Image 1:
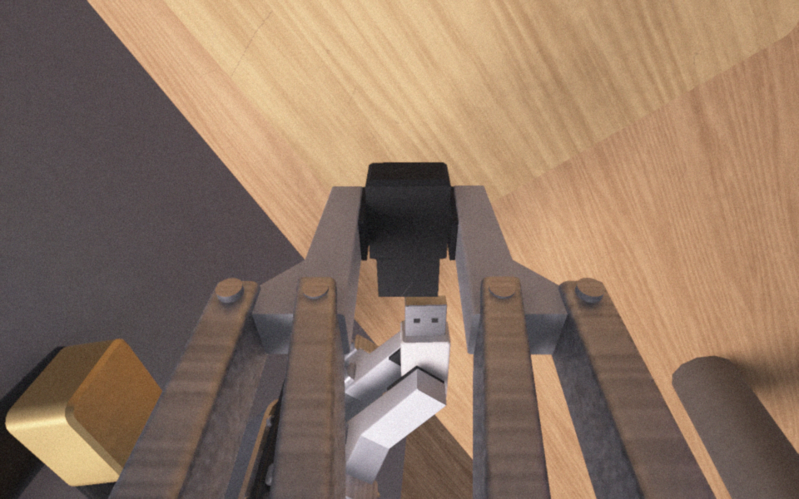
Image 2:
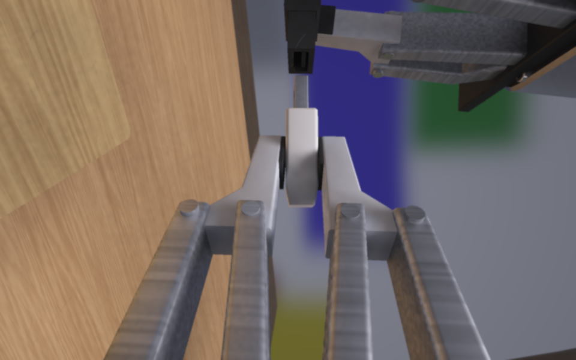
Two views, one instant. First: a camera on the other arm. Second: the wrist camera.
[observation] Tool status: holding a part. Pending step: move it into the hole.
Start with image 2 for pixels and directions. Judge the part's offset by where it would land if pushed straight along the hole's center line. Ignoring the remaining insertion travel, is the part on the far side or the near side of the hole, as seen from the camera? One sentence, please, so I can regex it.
It is on the far side.

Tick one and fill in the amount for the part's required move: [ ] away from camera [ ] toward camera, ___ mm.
Toward camera, 5.0 mm

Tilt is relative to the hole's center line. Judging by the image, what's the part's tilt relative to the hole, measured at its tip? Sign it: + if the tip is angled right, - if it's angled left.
-2°

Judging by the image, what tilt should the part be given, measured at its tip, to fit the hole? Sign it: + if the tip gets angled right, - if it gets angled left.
2°
